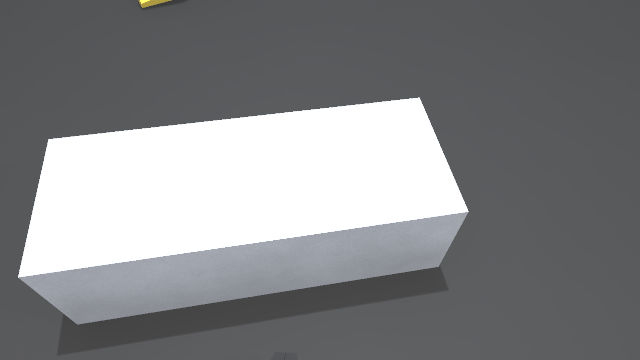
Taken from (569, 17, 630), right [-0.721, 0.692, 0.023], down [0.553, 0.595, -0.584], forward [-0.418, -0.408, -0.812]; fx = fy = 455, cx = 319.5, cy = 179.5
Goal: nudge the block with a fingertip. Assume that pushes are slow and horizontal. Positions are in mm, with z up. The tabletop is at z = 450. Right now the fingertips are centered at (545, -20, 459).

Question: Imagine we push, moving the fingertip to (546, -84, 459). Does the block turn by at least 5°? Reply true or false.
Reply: true
